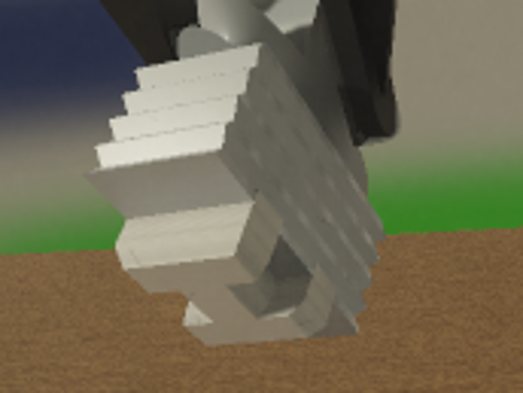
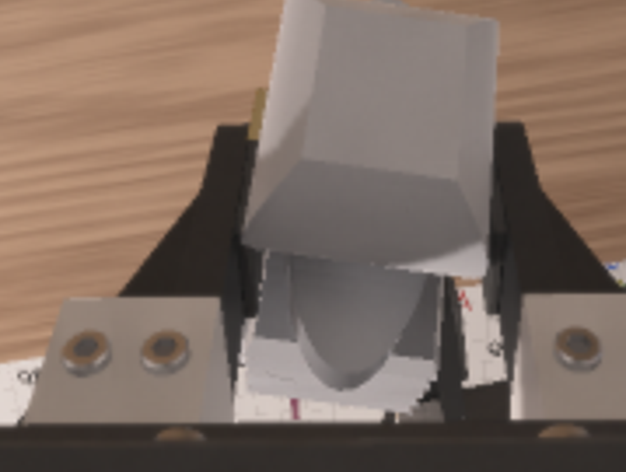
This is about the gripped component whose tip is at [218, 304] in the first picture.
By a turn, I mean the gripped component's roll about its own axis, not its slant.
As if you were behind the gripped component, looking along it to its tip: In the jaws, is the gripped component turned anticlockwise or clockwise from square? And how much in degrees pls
clockwise, 7°
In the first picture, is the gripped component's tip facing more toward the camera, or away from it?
toward
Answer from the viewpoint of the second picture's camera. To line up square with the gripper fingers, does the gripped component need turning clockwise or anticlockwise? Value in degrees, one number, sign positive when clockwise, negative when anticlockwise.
-7
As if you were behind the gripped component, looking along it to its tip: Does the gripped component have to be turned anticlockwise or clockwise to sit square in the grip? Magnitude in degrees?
anticlockwise, 7°
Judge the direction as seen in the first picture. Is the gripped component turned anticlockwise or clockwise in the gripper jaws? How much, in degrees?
anticlockwise, 7°
